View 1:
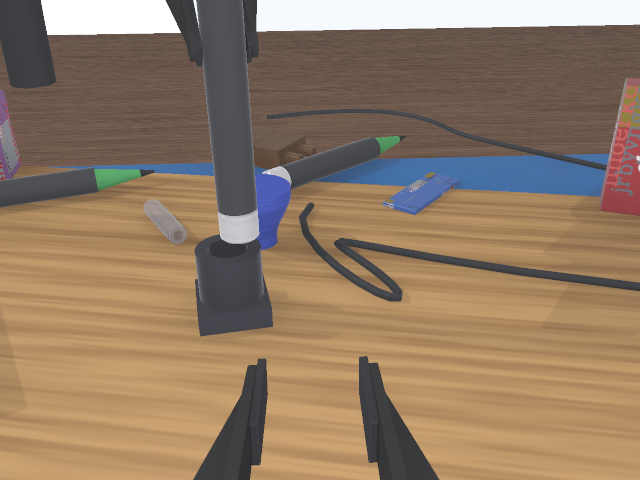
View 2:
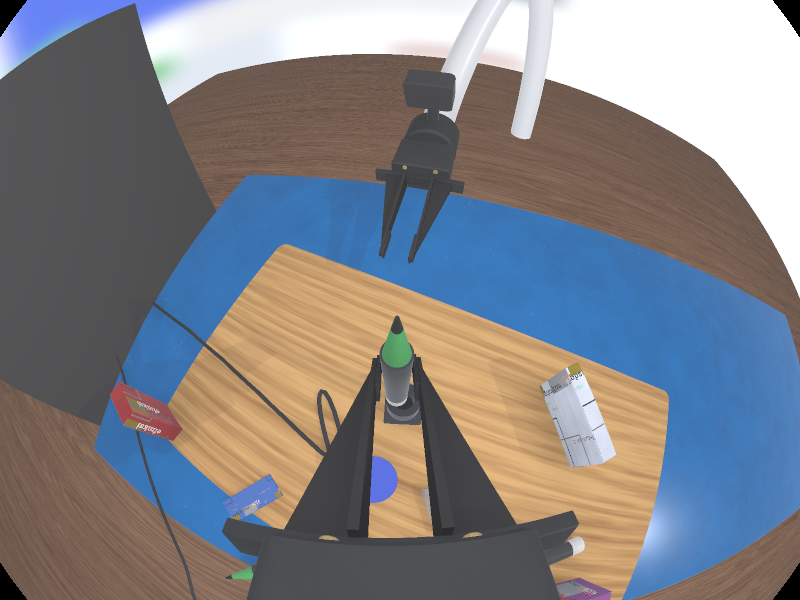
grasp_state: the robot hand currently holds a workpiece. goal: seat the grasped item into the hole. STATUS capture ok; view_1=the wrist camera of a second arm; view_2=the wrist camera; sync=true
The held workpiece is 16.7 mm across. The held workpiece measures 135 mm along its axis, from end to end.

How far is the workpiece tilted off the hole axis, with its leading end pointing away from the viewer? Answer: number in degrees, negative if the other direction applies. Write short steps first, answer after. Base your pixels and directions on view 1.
If it were straight, the workpiece would be seen about 63° from end-on
It's seen about 64° from end-on
Its upper end leans 64 - 63 = 1° away from the viewer, so its leading end points toward the viewer
So: -1

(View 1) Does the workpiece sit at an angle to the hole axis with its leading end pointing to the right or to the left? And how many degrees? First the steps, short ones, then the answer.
Leading end at x=240, y=236
50 mm back along its center line: x=230, y=123
If it were straight, that would be at x=231, y=123
The difference has a component of 0.9 px to the left
At about 2.55 px/mm, that's 0.9 / 2.55 = 0.4 mm
Its upper end leans asin(0.4 / 50) = 0° that way
So: 0°
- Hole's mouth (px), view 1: x=227, y=248
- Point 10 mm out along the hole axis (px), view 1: x=226, y=227
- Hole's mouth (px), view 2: x=403, y=399
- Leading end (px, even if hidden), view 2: x=396, y=396
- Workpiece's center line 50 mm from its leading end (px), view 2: x=396, y=379
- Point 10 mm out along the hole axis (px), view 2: x=403, y=396
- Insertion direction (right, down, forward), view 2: [-0.01, 0.53, 0.85]
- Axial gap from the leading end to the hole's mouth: 5.5 mm
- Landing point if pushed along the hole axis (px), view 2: x=396, y=397
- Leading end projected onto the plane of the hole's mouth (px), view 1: x=240, y=247
